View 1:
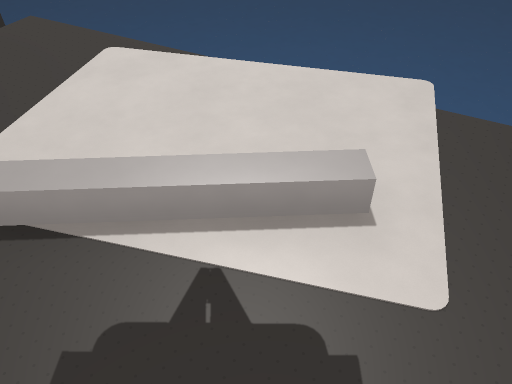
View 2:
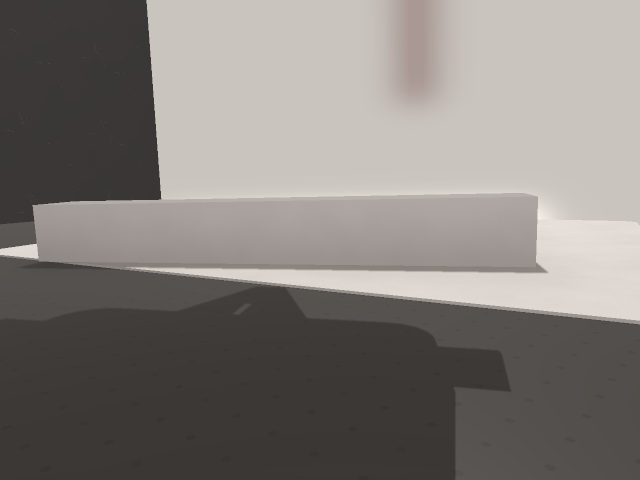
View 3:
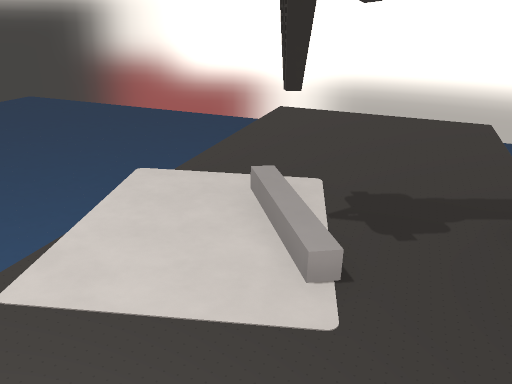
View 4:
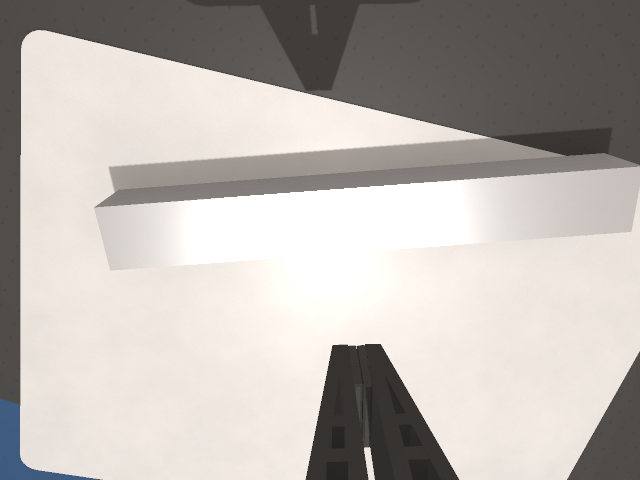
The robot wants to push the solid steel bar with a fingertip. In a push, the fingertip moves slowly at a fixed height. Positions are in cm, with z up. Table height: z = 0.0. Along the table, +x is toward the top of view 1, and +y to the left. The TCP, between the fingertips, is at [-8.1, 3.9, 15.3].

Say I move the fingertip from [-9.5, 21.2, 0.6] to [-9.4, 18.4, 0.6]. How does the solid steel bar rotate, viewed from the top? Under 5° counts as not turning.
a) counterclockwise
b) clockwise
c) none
c
